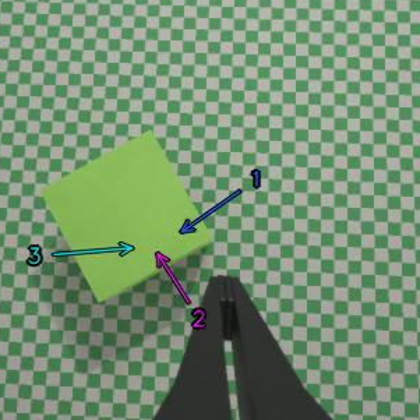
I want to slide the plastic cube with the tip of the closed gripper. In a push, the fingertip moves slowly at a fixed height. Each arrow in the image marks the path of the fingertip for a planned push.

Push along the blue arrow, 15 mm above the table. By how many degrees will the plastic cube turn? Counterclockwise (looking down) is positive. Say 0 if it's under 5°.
-37
